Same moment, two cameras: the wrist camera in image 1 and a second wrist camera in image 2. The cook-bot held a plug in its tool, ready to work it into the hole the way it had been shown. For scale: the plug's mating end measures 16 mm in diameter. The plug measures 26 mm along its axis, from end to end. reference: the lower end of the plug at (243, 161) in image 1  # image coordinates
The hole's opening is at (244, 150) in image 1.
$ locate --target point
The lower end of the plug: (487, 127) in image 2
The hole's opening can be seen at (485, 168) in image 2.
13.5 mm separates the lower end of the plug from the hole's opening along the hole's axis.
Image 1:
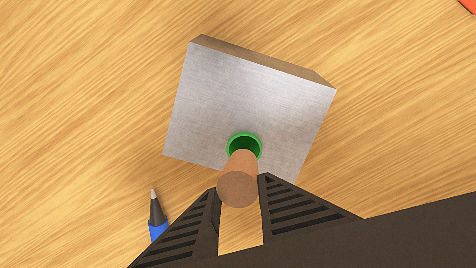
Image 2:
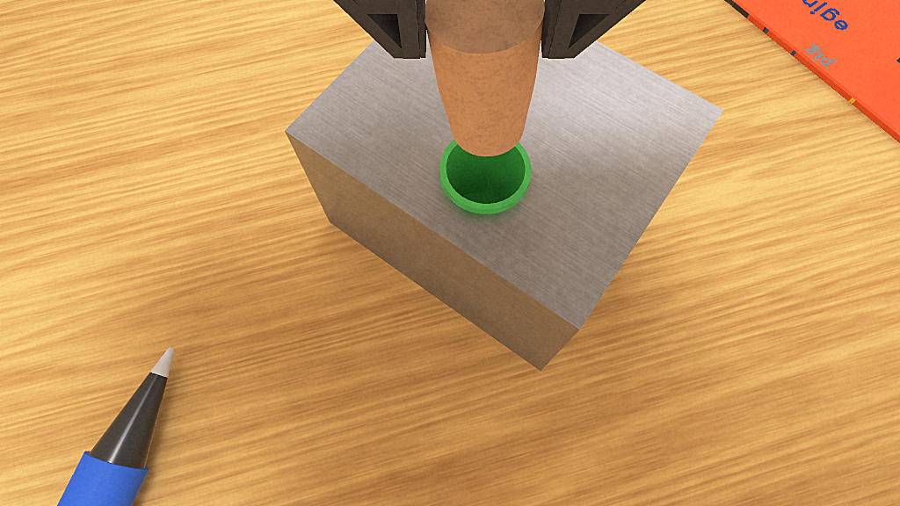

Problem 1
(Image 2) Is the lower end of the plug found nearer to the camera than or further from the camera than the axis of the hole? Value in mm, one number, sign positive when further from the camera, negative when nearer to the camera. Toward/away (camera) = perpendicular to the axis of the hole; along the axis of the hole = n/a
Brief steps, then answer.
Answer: Image 2: tip at (487, 127), hole at (485, 168)
Image 1: tip at (243, 161), hole at (244, 150)
Let g be the gap along the axis, d the offset away from image 2's camera, and s the offset to the right in image 2
s ≈ -0.5 mm
In image 2 it looks 7.5 mm out along the axis: 0.5 g + 0.86 d = 7.5
In image 1 it looks 5.4 mm out along the axis: 0.44 g - 0.89 d - 0.15 s = 5.4
Solving: g = 13.7 mm, d = 0.8 mm
Answer: 0.8
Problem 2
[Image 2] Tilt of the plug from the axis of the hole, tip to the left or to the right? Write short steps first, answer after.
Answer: Tip at (487, 127)
20 mm back along its center line: (484, 42)
If it were straight, that would be at (496, 50)
The difference has a component of 12.2 px to the left
At about 6.65 px/mm, that's 12.2 / 6.65 = 1.8 mm
Its back end leans asin(1.8 / 20) = 5° that way, so its tip points to the right
Answer: right
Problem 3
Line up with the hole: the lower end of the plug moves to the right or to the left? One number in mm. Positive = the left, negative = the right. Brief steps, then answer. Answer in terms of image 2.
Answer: Tip at (487, 127), hole at (485, 168)
Gap along the axis ≈ 13.5 mm
Pushed straight in, it lands at (483, 164)
Its miss has a component of 2.4 px to the left
Scale that way ≈ 4.85 px/mm
Offset = 2.4 / 4.85 = 0.5 mm
Answer: -0.5
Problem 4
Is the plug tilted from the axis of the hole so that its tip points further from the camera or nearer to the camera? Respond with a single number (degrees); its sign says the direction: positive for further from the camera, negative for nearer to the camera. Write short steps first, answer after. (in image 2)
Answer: Tip at (487, 127)
20 mm back along its center line: (484, 42)
If it were straight, that would be at (496, 50)
The difference has a component of 6.9 px further from the camera
At about 5.29 px/mm, that's 6.9 / 5.29 = 1.3 mm
Its back end leans asin(1.3 / 20) = 4° that way, so its tip points nearer to the camera
Answer: -4
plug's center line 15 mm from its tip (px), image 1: (240, 176)
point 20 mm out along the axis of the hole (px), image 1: (244, 169)
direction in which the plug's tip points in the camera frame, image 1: [0.11, -0.34, 0.93]
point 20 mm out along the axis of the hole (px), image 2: (492, 109)
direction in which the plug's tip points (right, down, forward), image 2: [0.08, 0.43, 0.90]
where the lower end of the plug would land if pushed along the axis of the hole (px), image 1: (243, 149)
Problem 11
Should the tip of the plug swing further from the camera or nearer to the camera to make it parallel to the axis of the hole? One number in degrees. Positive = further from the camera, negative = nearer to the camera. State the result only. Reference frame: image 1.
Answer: -3
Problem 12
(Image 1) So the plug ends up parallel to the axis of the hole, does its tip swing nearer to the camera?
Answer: yes
